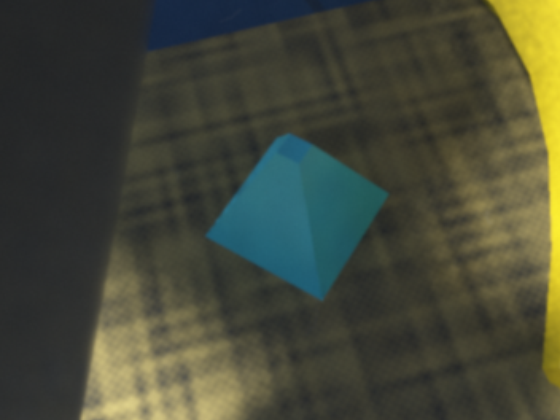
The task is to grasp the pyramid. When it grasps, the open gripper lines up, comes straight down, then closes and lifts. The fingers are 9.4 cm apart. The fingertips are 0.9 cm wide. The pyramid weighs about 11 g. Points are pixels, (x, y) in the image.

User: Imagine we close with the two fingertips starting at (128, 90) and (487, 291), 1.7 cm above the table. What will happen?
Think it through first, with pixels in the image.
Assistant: Way in: clear.
The fingers overlap it by 1.2 cm from their tips.
Width at the pads: 1.5 cm
Once gripped, the pads press on it about 25° from head-on.
Weight: about 11 g
Center of mass: (297, 196), 0.1 cm horizontally from the middle of where it's gripped
The pads can hold that.
Answer: It's held firmly, and lifts cleanly.
